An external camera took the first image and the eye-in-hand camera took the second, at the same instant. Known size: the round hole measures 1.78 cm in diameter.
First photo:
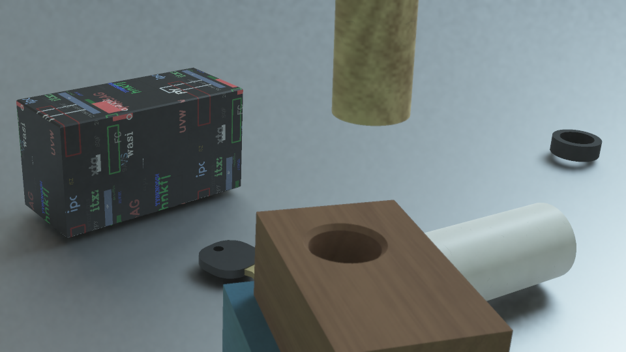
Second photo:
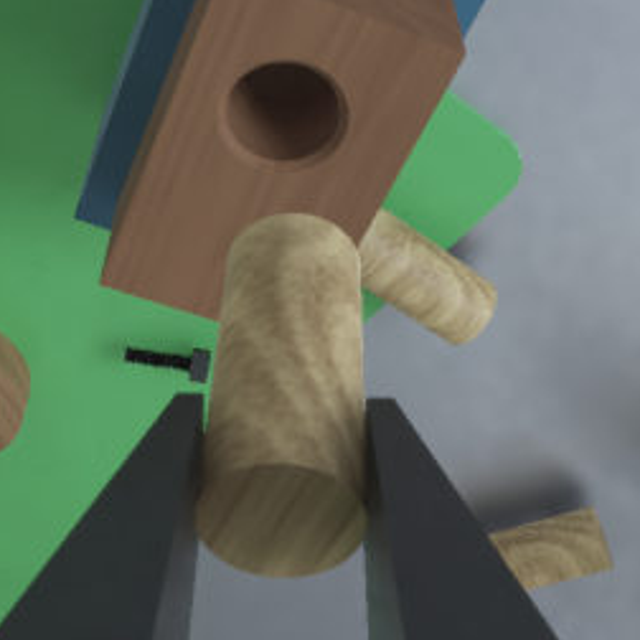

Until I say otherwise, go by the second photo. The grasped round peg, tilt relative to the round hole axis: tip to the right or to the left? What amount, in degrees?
1° right
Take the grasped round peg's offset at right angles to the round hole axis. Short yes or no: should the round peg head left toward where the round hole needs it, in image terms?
Yes
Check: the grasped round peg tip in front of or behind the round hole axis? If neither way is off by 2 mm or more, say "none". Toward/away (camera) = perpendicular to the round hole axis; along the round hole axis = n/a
behind
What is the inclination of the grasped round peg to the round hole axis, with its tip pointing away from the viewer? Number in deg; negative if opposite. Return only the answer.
1
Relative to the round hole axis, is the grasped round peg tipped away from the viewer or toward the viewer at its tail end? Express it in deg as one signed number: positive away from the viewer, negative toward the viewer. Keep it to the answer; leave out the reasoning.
-1
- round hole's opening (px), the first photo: [345, 242]
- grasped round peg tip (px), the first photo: [370, 112]
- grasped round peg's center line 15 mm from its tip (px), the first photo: [374, 46]
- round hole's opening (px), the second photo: [282, 117]
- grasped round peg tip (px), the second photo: [293, 268]
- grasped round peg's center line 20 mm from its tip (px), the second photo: [288, 371]
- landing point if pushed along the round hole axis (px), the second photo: [295, 133]
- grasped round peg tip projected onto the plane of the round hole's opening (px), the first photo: [359, 245]
